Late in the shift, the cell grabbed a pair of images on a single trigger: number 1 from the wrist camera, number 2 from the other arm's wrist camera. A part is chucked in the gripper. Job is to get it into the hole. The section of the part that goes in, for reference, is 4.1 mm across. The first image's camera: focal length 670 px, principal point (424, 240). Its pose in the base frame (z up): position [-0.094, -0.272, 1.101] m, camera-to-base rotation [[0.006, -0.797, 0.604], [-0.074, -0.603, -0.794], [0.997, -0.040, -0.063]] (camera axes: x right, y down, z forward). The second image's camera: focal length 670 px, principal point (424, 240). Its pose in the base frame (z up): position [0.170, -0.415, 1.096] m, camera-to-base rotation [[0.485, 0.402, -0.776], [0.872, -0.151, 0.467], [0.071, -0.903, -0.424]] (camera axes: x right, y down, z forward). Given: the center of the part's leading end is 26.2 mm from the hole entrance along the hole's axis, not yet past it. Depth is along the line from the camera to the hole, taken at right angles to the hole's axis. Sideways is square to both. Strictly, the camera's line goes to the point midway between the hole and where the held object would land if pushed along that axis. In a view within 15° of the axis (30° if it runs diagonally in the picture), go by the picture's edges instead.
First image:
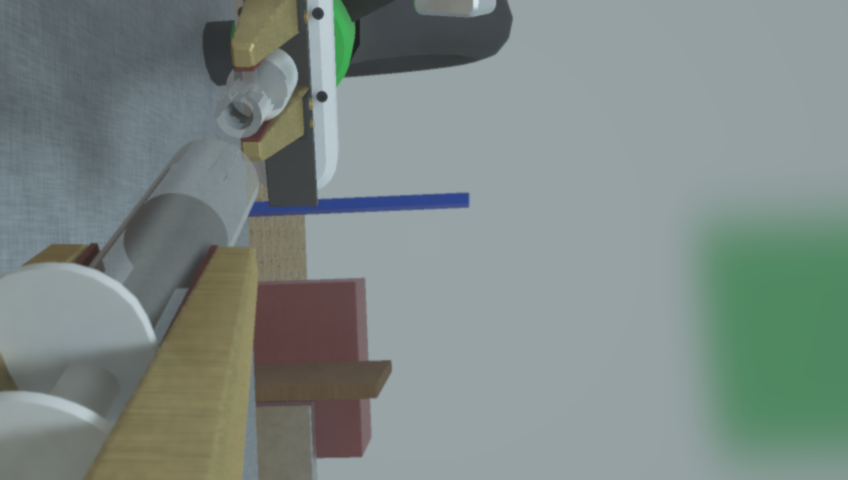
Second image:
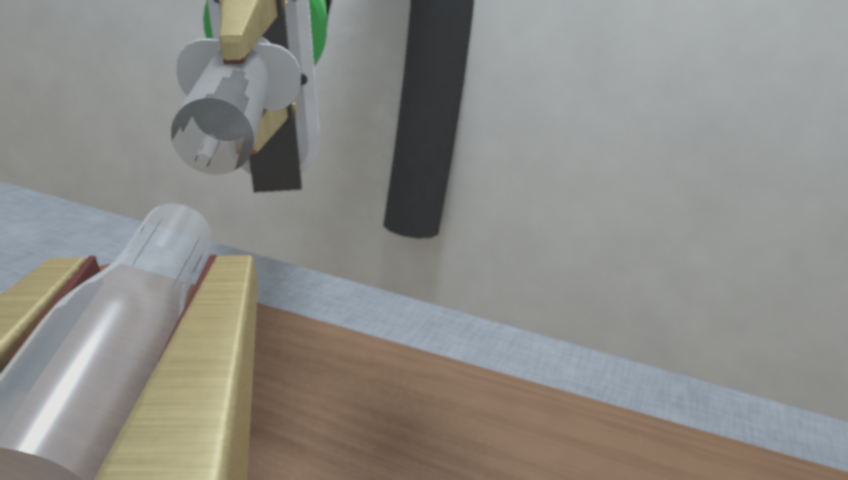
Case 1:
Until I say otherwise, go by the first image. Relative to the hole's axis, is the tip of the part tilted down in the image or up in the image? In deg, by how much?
7° up
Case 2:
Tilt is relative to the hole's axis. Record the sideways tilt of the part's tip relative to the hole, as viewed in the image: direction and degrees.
Right, 4°
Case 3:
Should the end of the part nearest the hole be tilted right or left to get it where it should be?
left
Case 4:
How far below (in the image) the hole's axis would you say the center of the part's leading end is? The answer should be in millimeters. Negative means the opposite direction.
1.9
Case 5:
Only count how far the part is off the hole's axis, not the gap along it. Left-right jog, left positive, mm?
3.1 mm
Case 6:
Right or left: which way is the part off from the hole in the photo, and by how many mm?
Right, 3.1 mm
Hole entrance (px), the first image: (238, 115)
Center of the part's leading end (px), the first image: (232, 149)
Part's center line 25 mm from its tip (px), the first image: (203, 197)
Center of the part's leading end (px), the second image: (202, 160)
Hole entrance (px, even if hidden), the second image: (178, 232)
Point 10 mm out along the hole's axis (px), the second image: (193, 207)
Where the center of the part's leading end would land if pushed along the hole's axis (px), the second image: (165, 218)
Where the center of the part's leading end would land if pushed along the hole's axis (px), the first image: (250, 122)
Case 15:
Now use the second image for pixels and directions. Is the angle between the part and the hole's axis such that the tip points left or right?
Right
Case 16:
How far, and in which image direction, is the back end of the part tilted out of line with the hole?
4° to the left
